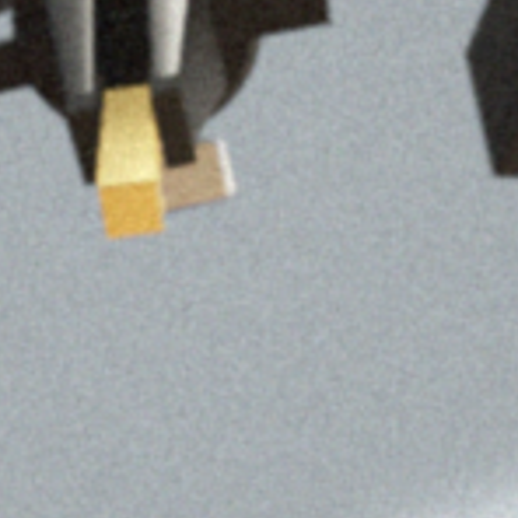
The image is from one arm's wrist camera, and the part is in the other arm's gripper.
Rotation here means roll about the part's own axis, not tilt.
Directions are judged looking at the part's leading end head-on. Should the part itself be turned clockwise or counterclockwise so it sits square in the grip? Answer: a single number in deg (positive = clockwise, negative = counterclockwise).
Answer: -5.0
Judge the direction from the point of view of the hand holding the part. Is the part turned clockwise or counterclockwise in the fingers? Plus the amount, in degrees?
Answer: counterclockwise, 5.0°
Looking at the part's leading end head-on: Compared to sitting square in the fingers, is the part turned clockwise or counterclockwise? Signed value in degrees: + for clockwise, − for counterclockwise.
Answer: 5.0
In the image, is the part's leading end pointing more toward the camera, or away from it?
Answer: toward
